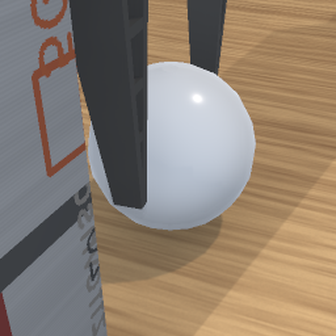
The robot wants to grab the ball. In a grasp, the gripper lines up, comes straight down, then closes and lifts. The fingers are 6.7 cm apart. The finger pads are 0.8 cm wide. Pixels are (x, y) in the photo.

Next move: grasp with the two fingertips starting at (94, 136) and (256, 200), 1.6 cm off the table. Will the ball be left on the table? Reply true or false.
false
